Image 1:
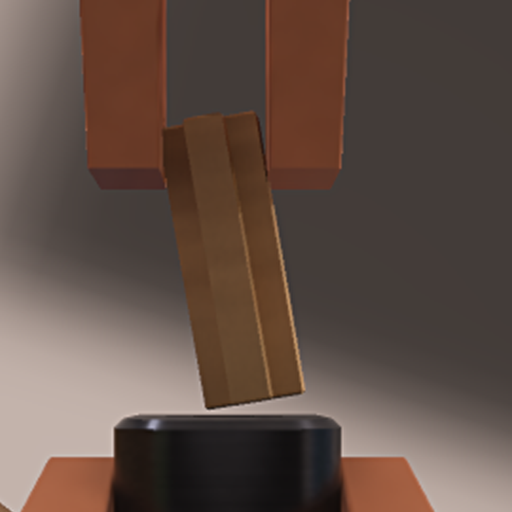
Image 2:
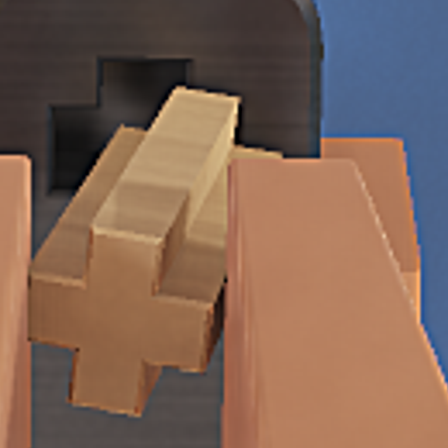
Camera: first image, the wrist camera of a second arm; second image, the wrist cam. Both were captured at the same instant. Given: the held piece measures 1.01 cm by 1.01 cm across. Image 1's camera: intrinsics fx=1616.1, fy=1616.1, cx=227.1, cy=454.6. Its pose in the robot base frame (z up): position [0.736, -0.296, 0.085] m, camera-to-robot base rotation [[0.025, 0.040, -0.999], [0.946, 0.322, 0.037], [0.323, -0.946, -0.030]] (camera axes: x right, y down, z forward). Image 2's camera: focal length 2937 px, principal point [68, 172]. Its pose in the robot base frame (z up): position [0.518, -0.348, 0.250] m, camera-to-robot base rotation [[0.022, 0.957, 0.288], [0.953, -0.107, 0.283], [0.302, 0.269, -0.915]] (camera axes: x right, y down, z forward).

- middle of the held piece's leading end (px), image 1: [256, 401]
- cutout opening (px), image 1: [224, 416]
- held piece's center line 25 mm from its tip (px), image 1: [214, 160]
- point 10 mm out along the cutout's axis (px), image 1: [224, 318]
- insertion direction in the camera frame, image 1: [0.00, 1.00, 0.04]
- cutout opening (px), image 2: [144, 152]
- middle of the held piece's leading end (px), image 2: [197, 169]
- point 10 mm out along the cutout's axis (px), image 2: [144, 200]
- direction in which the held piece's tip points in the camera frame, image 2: [0.19, -0.28, 0.94]
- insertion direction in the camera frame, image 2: [0.02, -0.29, 0.96]
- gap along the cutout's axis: 1 mm
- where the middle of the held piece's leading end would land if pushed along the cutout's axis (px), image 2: [196, 162]
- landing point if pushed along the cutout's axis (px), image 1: [256, 416]
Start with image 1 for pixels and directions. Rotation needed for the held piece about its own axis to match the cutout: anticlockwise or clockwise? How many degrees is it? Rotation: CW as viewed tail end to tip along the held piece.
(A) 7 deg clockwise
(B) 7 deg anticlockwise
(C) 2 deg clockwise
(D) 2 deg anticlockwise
B
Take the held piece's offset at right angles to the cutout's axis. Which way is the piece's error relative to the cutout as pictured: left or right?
Right
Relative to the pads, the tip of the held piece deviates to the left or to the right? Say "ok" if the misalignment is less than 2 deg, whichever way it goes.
right
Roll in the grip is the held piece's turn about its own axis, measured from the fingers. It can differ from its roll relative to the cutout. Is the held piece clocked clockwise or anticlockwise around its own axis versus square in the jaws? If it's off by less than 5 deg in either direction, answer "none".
clockwise
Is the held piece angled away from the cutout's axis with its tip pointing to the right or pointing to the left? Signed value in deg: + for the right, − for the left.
10
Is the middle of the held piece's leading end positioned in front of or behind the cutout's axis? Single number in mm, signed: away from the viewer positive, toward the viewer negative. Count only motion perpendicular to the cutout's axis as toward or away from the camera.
-1
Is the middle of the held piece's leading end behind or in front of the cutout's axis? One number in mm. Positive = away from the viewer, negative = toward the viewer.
-1
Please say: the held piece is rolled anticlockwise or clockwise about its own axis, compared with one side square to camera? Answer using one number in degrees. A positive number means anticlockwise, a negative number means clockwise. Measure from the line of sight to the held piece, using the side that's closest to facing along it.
-6
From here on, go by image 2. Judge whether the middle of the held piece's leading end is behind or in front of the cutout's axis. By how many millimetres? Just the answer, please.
behind, 1 mm
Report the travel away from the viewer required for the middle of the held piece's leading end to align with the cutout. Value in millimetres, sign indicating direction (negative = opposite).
-1
